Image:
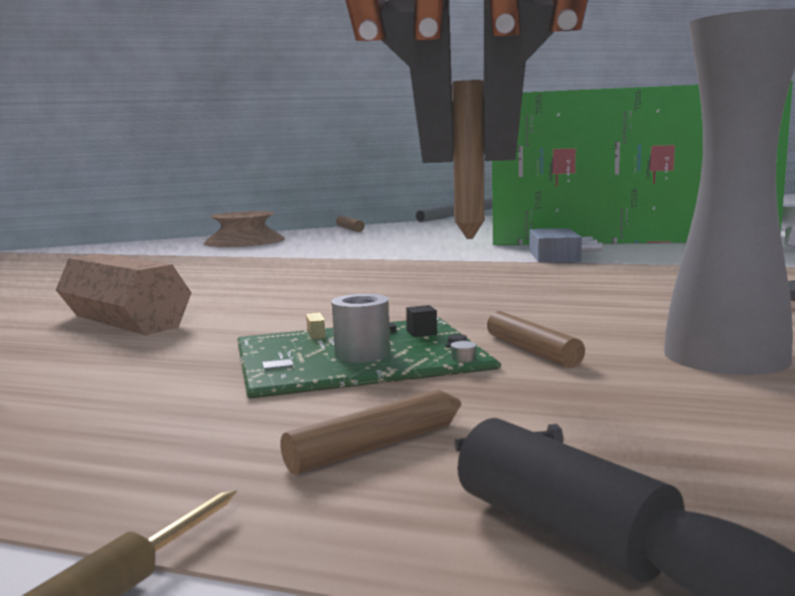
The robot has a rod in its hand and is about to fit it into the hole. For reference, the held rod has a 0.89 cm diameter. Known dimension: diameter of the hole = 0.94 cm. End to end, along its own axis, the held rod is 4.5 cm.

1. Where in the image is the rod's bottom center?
(469, 239)
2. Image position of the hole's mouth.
(360, 299)
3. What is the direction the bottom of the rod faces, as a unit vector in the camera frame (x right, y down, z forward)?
[0.03, 0.98, 0.22]
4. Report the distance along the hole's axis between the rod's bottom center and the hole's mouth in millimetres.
17.0 mm
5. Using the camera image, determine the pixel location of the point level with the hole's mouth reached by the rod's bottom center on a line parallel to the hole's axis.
(470, 295)
